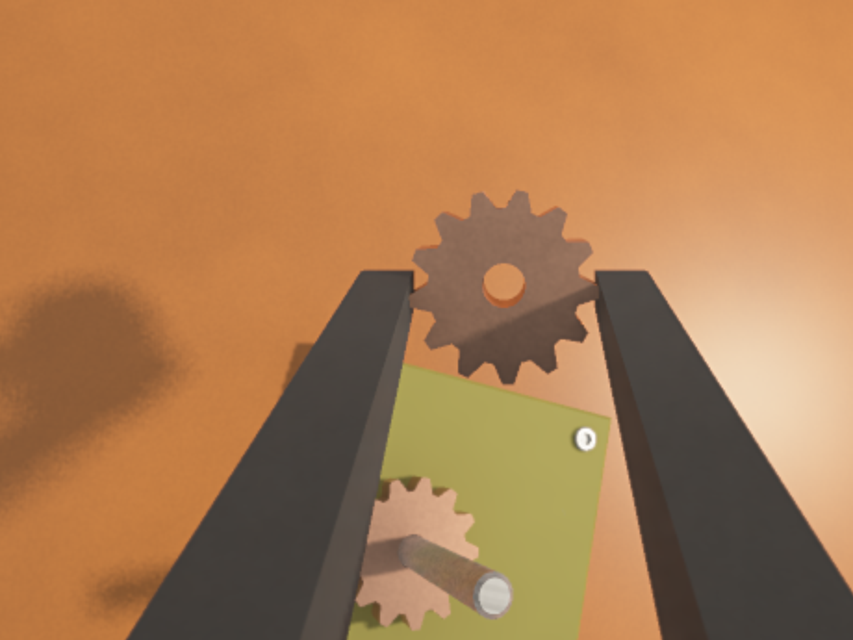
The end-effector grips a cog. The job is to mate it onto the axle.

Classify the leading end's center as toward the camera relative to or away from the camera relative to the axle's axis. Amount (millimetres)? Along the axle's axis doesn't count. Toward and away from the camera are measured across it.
Away, 2 mm

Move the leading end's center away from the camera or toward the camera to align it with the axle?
Toward

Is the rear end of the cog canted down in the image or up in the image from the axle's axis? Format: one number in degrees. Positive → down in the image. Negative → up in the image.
13.6

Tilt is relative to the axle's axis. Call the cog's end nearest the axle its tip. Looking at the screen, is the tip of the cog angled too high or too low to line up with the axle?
Too high

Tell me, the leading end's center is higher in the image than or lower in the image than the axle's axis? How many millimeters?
Higher, 38 mm

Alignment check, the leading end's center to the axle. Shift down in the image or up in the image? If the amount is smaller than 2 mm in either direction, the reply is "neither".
Down

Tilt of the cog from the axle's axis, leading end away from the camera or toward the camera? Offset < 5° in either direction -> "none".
Away

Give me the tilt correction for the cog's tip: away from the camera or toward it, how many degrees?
Toward the camera, 16.8°

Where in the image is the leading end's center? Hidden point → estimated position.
(503, 279)

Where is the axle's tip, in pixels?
(494, 596)

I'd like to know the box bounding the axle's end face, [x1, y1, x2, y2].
[479, 578, 509, 614]

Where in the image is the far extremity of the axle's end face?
(509, 594)

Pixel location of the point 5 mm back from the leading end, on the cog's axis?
(503, 282)

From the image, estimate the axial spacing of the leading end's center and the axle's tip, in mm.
5 mm

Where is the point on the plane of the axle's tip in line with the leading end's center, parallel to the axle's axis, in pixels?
(493, 285)

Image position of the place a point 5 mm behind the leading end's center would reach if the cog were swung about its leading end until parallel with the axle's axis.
(514, 273)

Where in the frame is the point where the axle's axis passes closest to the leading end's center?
(506, 602)
